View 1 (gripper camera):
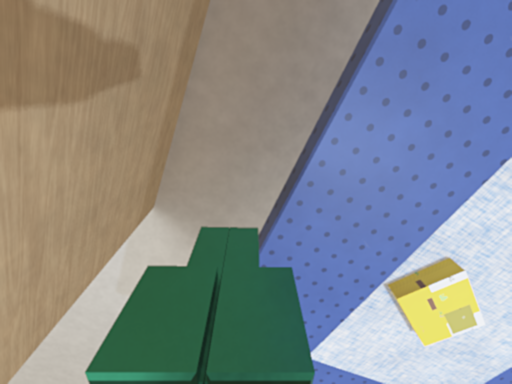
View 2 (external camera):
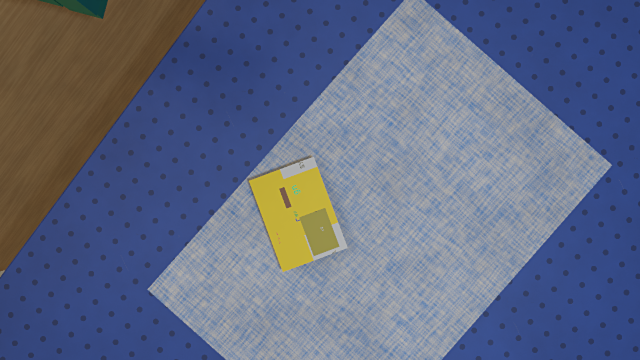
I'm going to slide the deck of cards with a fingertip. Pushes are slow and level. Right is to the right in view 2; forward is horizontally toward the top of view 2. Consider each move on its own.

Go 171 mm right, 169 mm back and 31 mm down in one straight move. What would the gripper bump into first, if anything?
Nothing

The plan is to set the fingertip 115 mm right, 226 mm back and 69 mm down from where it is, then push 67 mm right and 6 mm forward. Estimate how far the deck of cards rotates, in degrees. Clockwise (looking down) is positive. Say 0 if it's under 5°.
-39

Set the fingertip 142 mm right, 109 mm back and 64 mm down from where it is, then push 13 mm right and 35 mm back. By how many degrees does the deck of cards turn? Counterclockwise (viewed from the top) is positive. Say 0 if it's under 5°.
0

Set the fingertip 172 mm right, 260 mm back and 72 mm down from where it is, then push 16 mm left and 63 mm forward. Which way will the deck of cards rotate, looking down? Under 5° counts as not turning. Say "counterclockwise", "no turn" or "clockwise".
clockwise

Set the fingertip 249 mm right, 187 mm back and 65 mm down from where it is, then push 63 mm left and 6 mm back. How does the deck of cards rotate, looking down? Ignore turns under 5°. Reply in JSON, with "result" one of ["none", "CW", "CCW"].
{"result": "CW"}
